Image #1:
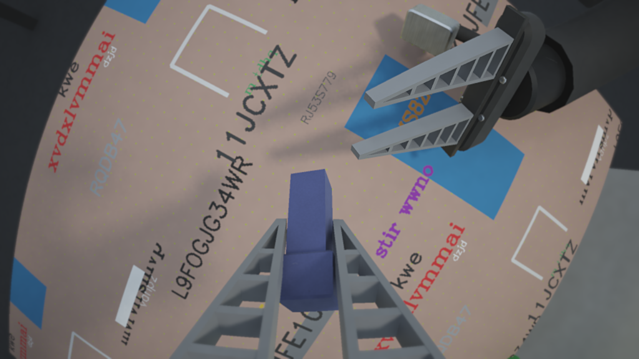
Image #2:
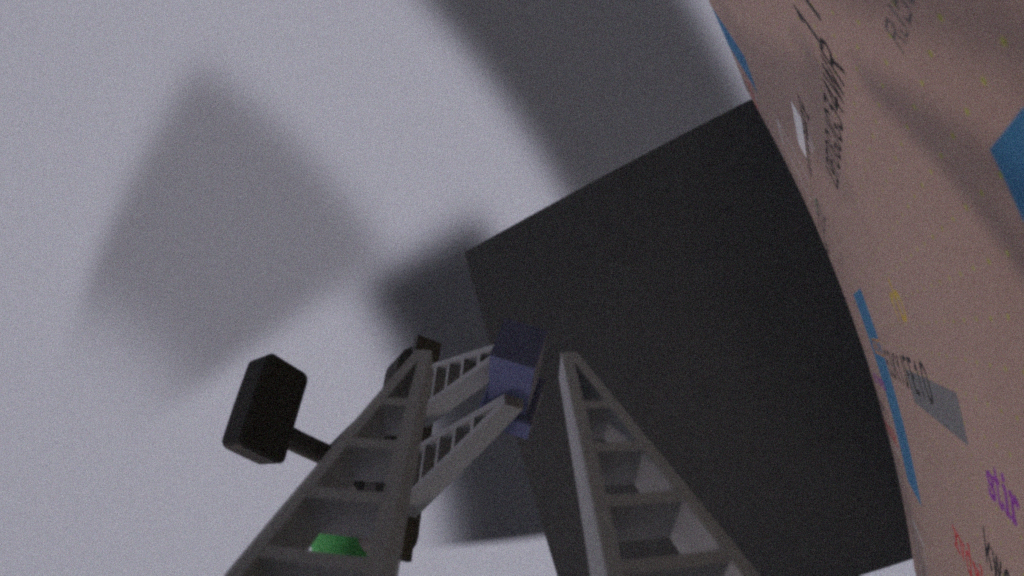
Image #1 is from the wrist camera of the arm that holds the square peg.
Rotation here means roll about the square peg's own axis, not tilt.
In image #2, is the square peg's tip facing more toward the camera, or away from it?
toward

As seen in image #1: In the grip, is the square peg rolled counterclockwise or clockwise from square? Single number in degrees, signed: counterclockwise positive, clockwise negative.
15

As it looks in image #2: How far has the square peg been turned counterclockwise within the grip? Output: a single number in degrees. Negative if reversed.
-15
